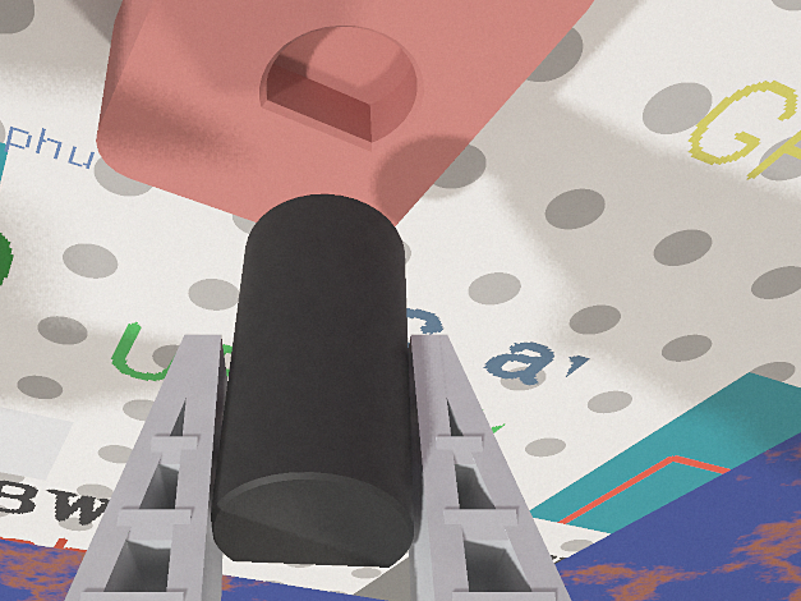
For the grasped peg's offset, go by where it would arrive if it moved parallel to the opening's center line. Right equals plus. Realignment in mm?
2.7 mm
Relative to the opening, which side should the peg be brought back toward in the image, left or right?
Right
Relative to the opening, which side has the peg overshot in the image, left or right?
Left
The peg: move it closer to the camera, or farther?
Closer
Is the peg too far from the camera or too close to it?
Too far from the camera, by 4.8 mm.
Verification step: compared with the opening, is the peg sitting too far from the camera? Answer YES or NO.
YES
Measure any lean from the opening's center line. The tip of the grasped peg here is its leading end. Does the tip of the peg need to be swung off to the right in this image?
No.
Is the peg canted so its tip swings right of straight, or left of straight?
Right
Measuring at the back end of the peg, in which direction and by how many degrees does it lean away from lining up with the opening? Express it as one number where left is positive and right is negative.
+2°
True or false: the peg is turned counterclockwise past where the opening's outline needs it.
True
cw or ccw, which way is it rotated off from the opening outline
ccw
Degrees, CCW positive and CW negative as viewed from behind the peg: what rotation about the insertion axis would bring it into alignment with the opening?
-28°
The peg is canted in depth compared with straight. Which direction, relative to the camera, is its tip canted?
Away from the camera
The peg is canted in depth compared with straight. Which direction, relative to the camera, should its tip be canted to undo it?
Toward the camera
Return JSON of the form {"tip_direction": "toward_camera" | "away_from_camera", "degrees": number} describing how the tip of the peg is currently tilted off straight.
{"tip_direction": "away_from_camera", "degrees": 10}
